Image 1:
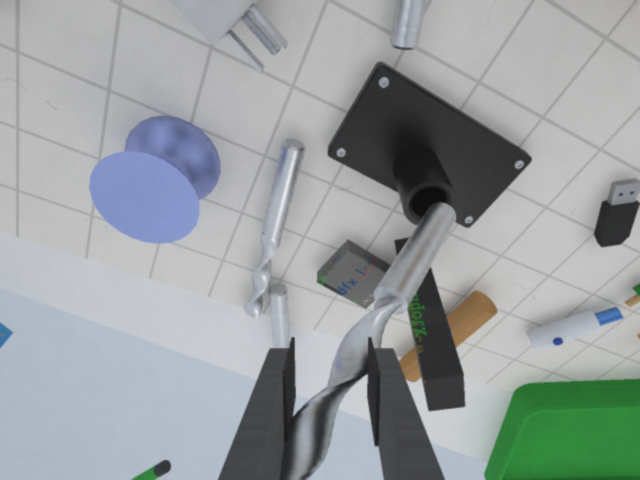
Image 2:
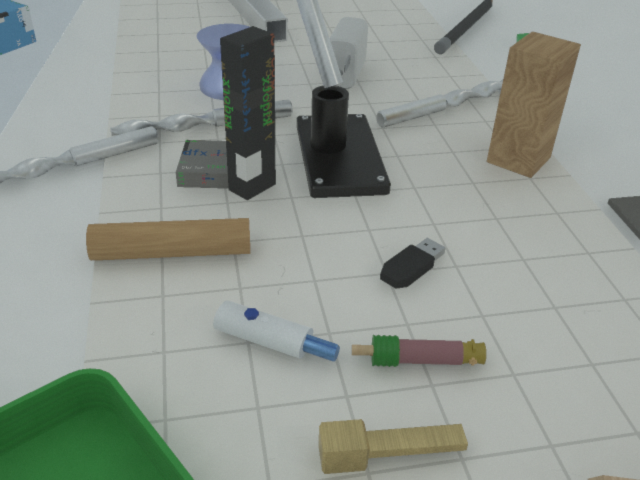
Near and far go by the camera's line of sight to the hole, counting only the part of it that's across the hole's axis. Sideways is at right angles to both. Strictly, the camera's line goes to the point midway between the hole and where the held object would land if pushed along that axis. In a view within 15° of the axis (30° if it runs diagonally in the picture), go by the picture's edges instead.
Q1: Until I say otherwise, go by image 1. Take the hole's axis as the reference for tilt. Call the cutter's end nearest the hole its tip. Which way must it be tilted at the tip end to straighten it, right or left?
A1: left

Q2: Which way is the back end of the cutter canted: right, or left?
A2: It's canted left.

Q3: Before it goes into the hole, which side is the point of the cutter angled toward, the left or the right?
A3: It's angled toward the right.

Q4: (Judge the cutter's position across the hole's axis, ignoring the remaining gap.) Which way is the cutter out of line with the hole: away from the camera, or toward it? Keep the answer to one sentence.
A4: It is out of line away from the camera.

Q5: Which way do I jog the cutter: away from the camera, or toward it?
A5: toward

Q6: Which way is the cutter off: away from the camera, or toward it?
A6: away

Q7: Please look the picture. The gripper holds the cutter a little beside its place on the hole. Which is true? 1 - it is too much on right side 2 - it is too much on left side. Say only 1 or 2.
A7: 1

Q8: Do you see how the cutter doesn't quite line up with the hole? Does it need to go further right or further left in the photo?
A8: It needs to go further left.

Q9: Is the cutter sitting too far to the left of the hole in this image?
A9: No
